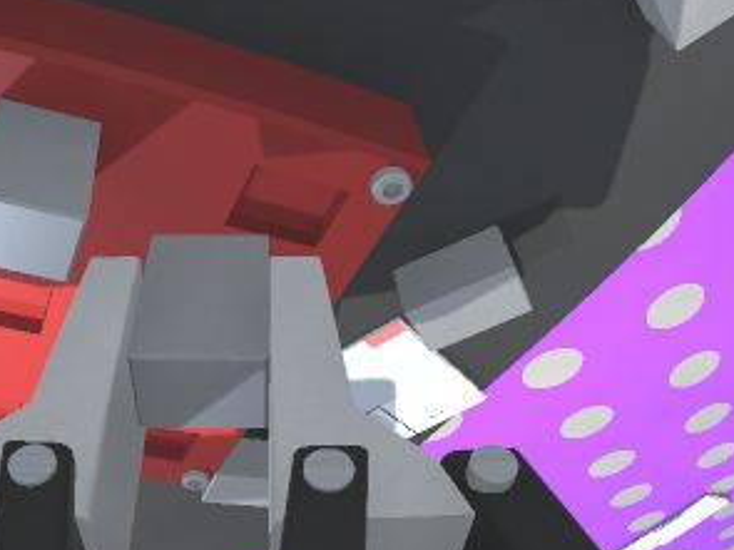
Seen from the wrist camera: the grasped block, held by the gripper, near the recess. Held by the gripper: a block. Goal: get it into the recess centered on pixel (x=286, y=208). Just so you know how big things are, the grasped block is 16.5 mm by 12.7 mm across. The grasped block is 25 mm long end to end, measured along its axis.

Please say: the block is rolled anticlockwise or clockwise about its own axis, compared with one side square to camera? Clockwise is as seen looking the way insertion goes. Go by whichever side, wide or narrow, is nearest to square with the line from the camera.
Anticlockwise

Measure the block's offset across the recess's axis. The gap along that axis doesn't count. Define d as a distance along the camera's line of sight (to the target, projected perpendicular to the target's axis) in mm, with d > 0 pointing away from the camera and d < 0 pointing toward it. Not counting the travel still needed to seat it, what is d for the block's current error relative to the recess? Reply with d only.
-4.8

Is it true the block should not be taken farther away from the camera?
No

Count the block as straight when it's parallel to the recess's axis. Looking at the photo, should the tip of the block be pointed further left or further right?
It should be pointed further left.

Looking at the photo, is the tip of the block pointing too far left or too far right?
It's pointing too far right.

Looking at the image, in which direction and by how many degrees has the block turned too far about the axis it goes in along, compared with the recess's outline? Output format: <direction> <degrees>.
counterclockwise 22

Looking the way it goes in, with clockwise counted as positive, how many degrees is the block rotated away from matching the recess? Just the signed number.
-22

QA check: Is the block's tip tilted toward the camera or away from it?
The tip is tilted 9° away from the camera.

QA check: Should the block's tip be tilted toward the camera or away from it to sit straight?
The tip should be tilted 9° toward the camera.

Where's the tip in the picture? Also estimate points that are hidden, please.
(211, 269)

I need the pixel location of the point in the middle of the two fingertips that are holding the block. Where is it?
(207, 320)

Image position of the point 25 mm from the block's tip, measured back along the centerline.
(200, 392)

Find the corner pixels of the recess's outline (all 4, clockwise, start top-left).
(254, 164), (350, 192), (316, 248), (223, 225)

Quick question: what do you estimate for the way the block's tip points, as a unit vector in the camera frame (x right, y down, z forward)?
[0.00, -0.62, 0.79]

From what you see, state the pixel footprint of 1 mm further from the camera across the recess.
4.5

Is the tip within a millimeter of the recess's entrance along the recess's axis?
No

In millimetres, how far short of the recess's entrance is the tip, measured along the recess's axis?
17.2 mm

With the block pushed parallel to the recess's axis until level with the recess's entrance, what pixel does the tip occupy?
(208, 194)
